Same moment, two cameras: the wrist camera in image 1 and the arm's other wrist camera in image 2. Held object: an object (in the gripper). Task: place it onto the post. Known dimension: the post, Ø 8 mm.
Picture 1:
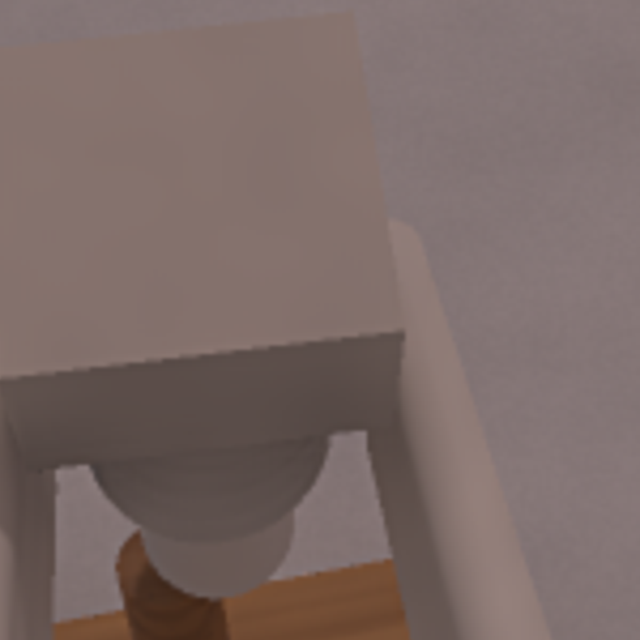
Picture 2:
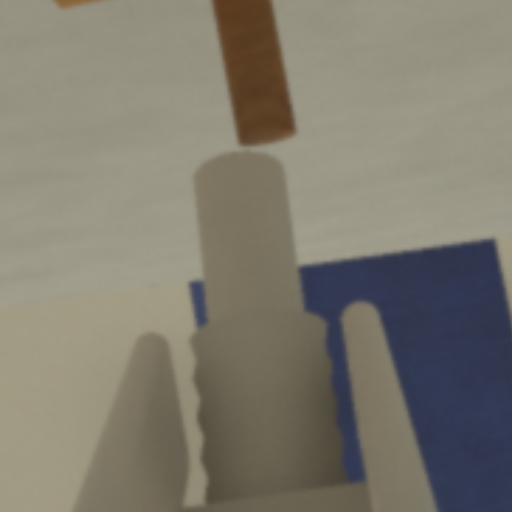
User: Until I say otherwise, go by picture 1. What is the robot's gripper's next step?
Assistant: Swing the object's tail end 19° farther from the camera, pivoting on its leading end. Move the object 4.6 mm left. Then push it straight on.
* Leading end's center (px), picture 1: [218, 522]
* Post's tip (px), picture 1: [165, 562]
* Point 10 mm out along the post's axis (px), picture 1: [150, 485]
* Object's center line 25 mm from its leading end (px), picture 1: [206, 410]
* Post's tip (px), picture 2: [267, 138]
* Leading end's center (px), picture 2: [238, 172]
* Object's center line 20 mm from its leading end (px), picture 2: [255, 313]
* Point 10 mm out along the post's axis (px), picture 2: [281, 212]
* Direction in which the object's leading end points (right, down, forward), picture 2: [-0.12, -0.90, 0.41]
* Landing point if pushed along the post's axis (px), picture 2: [233, 145]
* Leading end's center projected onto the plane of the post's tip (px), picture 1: [222, 550]

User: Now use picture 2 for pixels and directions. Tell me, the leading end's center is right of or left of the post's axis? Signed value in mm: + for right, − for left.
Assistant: -4.6

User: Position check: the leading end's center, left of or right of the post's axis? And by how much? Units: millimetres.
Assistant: 4.6 mm left

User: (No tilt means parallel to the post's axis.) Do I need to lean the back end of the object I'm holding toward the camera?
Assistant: No.
